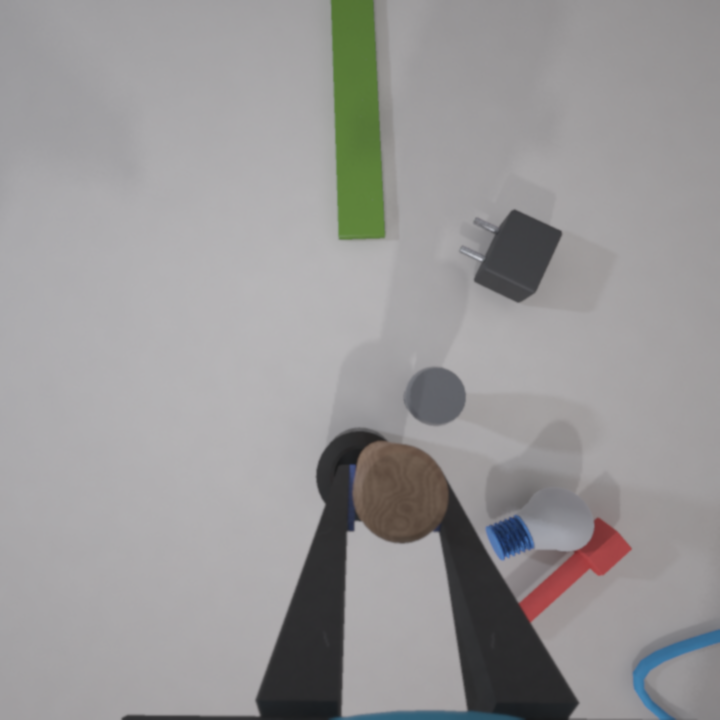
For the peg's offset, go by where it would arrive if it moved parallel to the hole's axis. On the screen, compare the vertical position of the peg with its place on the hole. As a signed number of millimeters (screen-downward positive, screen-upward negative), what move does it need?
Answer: +5.2 mm

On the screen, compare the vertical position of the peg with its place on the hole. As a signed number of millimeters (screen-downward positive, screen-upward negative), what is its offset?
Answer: -5.2 mm

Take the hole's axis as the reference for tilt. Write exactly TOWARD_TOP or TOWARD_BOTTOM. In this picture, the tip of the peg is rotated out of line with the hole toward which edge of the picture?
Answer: TOWARD_BOTTOM

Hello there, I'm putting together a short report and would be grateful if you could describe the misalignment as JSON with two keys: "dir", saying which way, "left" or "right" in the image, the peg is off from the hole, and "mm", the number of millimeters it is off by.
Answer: {"dir": "right", "mm": 10.1}
